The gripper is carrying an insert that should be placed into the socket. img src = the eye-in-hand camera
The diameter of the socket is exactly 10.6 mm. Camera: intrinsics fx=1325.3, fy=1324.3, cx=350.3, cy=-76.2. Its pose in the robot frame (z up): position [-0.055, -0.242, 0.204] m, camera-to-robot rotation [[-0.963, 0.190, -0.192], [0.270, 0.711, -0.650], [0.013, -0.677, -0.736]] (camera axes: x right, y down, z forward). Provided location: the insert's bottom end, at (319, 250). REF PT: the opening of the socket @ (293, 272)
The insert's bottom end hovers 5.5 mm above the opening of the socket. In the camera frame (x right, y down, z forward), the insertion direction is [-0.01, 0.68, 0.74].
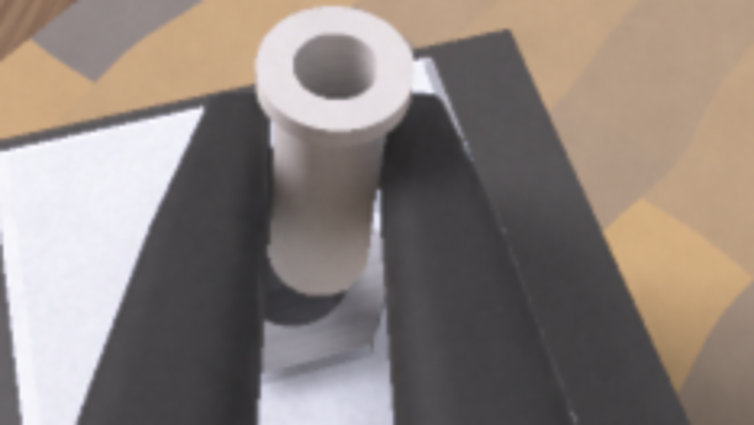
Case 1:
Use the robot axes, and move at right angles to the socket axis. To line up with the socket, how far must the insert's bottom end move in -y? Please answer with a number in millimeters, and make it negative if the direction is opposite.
1.4
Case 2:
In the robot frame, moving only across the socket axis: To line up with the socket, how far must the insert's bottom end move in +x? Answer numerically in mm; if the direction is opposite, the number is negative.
2.1
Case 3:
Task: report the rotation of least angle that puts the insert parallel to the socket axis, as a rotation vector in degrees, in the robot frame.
[-2, 4, 0]
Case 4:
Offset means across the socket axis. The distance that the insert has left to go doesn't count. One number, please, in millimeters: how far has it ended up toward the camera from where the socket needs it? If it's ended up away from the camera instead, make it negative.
+0.8 mm
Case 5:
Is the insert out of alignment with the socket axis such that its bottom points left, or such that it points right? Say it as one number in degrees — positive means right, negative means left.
-3
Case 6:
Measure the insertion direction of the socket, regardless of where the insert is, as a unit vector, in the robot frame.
[0.00, 0.00, -1.00]
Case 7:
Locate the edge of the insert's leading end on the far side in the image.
(317, 208)
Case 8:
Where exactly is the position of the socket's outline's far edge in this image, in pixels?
(292, 221)
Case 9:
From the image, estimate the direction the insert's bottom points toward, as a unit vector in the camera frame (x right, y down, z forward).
[-0.07, 0.71, 0.70]
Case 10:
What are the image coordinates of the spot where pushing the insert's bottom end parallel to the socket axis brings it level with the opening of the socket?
(319, 280)
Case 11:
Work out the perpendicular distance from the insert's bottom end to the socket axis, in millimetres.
2.5
